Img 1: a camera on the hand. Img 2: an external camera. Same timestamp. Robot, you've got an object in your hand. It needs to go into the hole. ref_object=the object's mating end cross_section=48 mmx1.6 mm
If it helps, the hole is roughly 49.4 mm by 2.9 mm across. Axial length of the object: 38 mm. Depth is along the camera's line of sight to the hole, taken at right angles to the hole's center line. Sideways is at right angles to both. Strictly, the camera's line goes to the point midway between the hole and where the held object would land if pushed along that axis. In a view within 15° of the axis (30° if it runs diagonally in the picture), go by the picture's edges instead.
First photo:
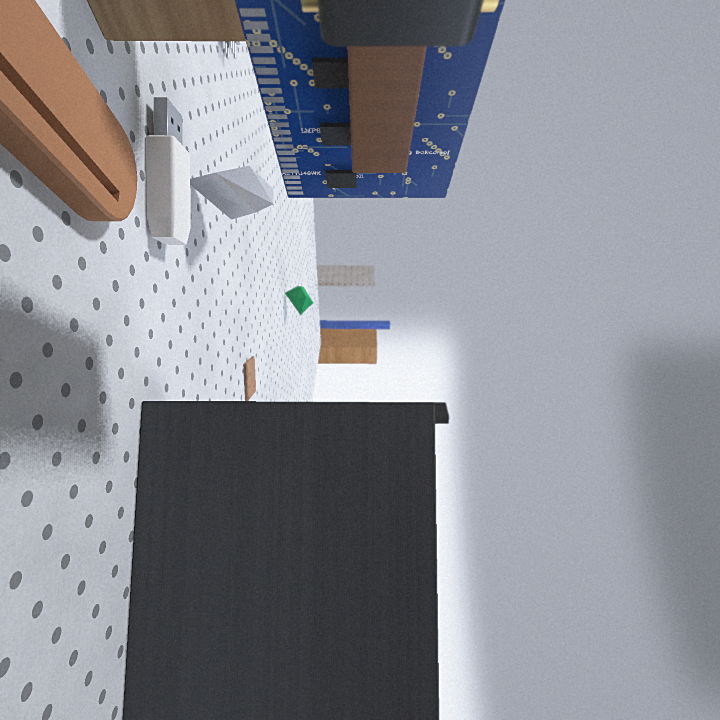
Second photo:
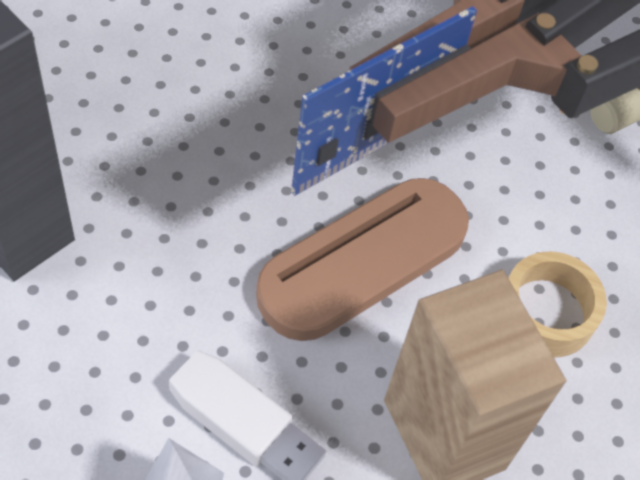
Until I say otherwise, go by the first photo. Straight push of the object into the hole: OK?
Yes. It's lined up and straight, so push it straight in.
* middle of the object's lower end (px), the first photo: (268, 120)
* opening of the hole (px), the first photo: (53, 122)
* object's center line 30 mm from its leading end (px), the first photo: (424, 120)
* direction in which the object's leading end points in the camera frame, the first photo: [-1.00, 0.00, 0.00]
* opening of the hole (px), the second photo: (351, 236)
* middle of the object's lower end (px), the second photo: (370, 150)
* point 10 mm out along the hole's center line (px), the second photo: (355, 217)
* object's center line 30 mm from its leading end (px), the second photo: (387, 74)
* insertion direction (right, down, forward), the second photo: [-0.08, 0.51, 0.86]
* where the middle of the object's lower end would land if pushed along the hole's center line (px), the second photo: (352, 235)
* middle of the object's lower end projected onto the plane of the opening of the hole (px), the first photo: (51, 119)
